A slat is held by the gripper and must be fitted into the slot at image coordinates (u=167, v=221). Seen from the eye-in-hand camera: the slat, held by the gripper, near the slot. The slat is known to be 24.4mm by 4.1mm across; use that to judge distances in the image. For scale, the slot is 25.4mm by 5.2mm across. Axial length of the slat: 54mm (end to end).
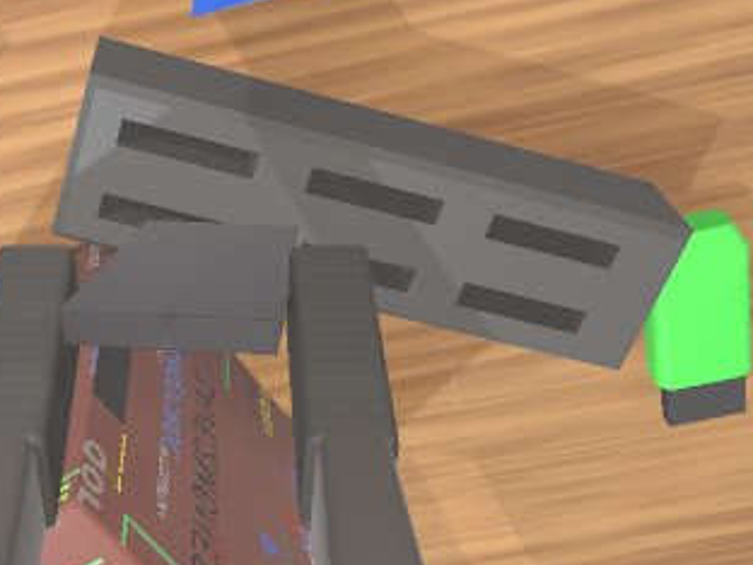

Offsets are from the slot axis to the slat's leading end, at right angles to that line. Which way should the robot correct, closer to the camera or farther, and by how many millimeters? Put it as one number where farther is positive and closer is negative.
+11.4 mm

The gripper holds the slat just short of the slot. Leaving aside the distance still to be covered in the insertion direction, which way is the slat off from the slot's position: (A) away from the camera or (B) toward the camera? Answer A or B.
B

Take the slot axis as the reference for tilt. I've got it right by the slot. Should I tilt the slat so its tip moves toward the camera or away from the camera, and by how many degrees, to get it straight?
Tip toward the camera, 15°

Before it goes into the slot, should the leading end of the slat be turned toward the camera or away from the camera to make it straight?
toward

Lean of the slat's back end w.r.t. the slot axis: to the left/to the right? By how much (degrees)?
8 deg left

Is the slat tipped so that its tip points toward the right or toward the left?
Its tip points toward the right.

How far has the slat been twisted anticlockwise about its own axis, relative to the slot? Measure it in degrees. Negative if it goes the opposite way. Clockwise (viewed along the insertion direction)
16

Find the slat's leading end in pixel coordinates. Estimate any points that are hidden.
(223, 235)

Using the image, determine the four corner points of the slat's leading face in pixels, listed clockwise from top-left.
(147, 219), (301, 225), (300, 251), (147, 245)

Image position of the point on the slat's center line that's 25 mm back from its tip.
(202, 272)

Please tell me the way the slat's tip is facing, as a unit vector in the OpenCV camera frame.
[0.12, -0.21, 0.97]

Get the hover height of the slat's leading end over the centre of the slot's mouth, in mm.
27.7

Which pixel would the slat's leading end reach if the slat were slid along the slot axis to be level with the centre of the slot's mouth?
(221, 165)

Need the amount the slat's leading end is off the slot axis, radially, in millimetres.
14.9
